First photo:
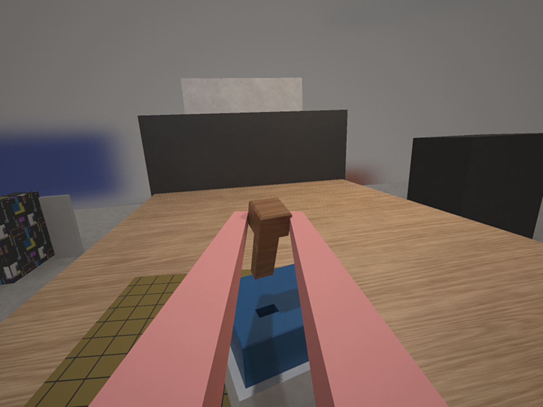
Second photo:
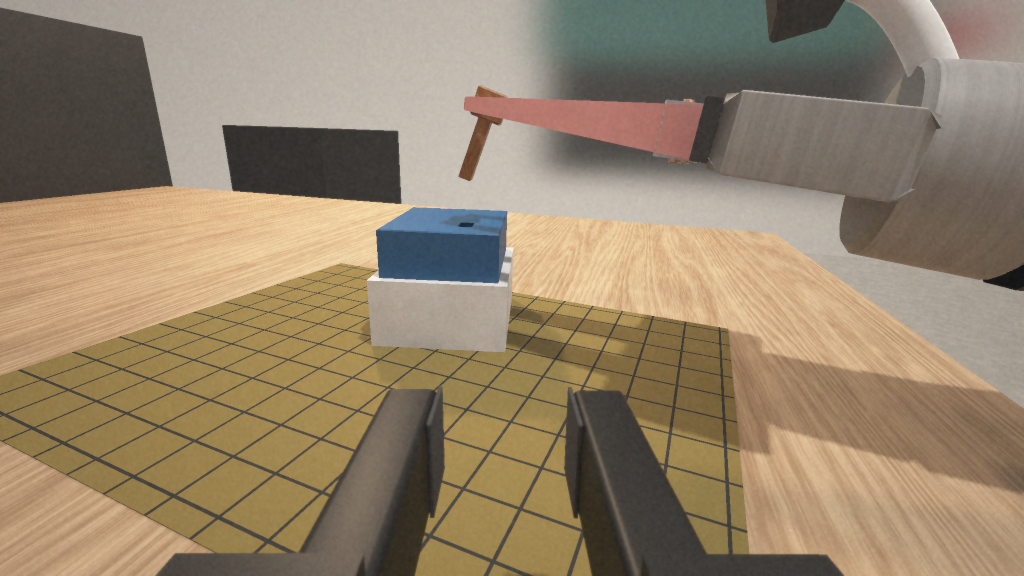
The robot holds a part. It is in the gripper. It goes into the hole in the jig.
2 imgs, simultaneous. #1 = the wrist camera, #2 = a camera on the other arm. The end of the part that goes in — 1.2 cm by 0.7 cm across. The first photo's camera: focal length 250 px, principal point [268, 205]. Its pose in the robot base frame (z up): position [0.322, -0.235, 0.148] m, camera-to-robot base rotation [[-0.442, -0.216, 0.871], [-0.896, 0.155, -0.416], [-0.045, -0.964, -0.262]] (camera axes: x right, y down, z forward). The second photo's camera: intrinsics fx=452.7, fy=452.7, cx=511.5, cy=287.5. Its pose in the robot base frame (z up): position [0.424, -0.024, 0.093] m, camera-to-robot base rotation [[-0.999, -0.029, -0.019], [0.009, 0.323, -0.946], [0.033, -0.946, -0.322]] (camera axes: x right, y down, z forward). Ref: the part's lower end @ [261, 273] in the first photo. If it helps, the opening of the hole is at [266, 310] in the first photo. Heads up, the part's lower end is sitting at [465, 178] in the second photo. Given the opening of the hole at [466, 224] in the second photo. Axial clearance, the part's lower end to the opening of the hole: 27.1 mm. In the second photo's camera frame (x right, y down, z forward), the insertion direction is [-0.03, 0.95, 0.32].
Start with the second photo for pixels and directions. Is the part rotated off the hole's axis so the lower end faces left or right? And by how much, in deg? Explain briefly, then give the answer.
Lower end at [465, 178]
30 mm back along its center line: [483, 126]
If it were straight, that would be at [465, 122]
The difference has a component of 17.9 px right
At about 1.82 px/mm, that's 17.9 / 1.82 = 9.8 mm
Its back end leans asin(9.8 / 30) = 19° that way, so its lower end points left
=> 19° left

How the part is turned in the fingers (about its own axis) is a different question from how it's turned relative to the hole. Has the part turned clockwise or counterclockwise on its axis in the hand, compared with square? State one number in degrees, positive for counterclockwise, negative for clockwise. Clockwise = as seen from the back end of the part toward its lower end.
23

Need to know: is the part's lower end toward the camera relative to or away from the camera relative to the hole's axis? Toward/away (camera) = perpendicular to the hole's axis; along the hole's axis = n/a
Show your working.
The second photo: lower end at [465, 178], hole at [466, 224]
The first photo: lower end at [261, 273], hole at [266, 310]
Let g be the gap along the axis, d the offset away from the second photo's camera, and s the offset to the right in the second photo
s ≈ -0.5 mm
In the second photo it looks 26.2 mm out along the axis: 0.98 g + 0.19 d = 26.2
In the first photo it looks -1.8 mm across the axis (right is positive): 0.88 d + 0.48 s = -1.8
Solving: g = 27.1 mm, d = -1.8 mm
=> toward
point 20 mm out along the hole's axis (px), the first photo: [265, 282]
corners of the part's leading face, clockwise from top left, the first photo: [250, 271], [268, 266], [273, 275], [254, 280]
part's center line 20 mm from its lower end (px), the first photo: [264, 248]
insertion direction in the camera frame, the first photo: [0.04, 0.96, 0.26]
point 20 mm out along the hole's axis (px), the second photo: [466, 190]
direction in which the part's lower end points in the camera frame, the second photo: [-0.36, 0.88, 0.30]
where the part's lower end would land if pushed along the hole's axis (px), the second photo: [465, 225]
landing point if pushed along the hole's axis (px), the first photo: [264, 311]
